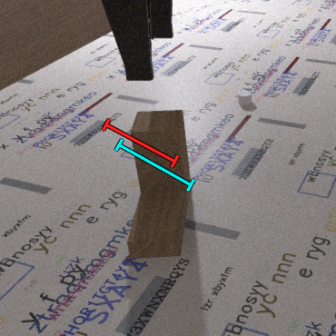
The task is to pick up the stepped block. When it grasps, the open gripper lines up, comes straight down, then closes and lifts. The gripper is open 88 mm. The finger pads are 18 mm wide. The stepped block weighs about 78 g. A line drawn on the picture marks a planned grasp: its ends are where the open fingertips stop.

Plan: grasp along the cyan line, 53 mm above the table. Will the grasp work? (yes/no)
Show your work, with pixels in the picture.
Open fingertips: (119, 144) and (190, 185)
Way in: clear.
The fingers overlap it by 21 mm from their tips.
They meet a corner or a slope.
That's too steep for friction to hold.
Answer: no
